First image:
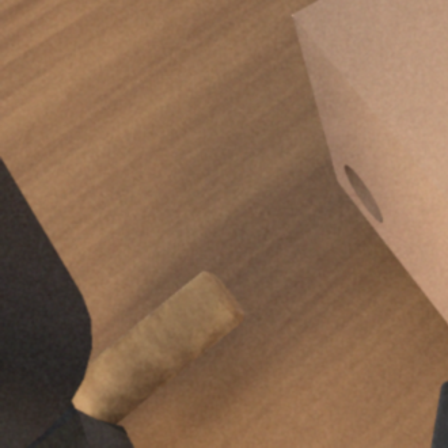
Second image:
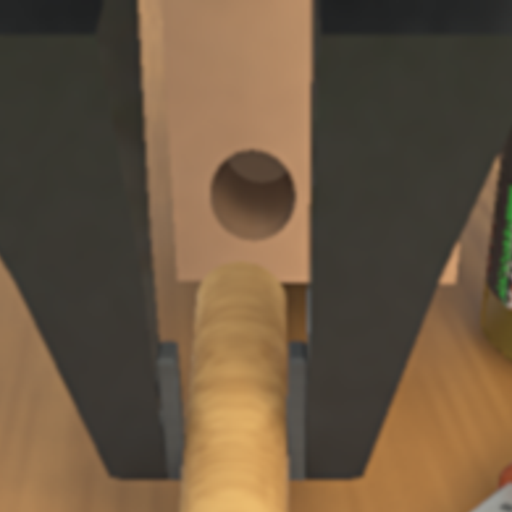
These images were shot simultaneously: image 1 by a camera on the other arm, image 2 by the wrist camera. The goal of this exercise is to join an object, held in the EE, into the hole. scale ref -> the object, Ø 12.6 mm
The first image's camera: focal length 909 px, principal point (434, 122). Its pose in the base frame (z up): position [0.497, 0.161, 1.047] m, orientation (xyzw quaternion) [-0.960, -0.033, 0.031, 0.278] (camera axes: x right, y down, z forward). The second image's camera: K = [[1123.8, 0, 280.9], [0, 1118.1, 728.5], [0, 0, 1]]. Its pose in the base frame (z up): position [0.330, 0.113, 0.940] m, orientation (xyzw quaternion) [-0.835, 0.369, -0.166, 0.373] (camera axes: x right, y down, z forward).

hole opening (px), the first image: (363, 193)
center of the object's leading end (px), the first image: (226, 293)
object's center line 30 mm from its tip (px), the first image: (101, 394)
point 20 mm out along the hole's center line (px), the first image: (279, 248)
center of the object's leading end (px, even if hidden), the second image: (241, 299)
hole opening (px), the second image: (253, 196)
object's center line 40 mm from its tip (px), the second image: (234, 484)
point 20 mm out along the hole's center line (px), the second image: (246, 238)
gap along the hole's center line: 32.9 mm
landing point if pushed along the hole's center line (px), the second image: (252, 223)
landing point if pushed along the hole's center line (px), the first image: (365, 202)

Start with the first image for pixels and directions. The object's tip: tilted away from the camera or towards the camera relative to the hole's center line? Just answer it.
towards

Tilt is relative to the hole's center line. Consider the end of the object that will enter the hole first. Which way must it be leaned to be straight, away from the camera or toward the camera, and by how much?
Away from the camera, 8.8°

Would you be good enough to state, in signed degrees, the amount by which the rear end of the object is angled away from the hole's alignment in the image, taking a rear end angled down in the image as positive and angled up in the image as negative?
+6.1°

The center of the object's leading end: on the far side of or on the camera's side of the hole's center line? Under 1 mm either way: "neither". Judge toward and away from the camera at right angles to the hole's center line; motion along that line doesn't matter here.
far side

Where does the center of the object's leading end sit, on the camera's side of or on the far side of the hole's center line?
far side
